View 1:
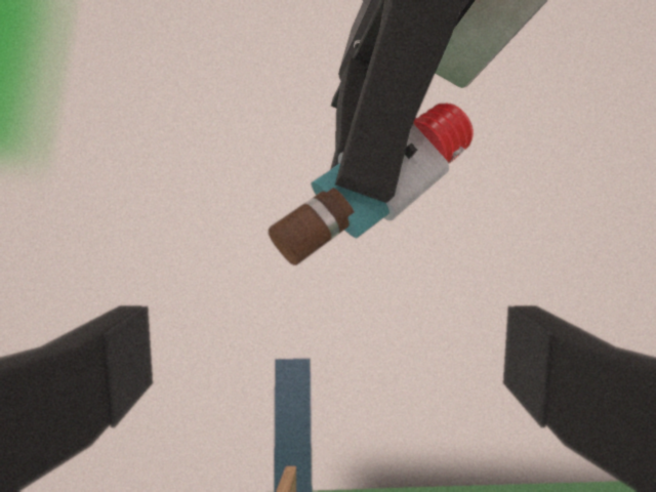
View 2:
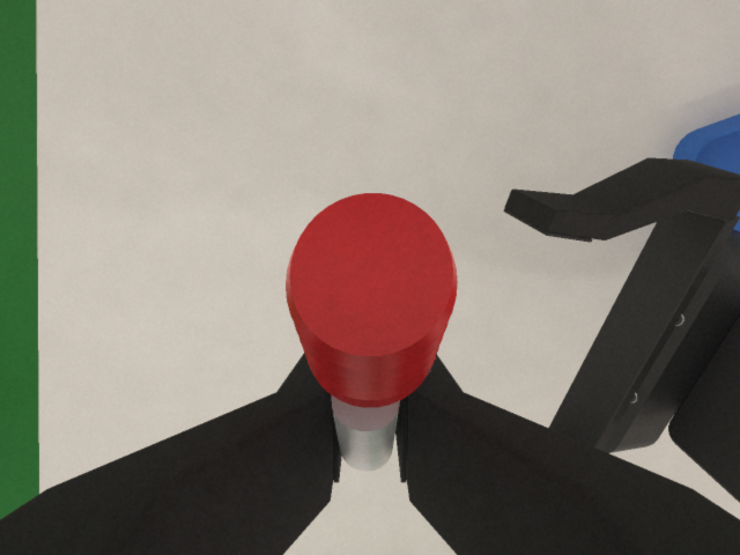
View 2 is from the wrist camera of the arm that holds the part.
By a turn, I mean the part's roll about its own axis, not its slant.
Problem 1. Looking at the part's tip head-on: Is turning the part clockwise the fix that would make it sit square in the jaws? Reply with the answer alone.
yes

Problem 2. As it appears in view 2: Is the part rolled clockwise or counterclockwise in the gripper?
clockwise
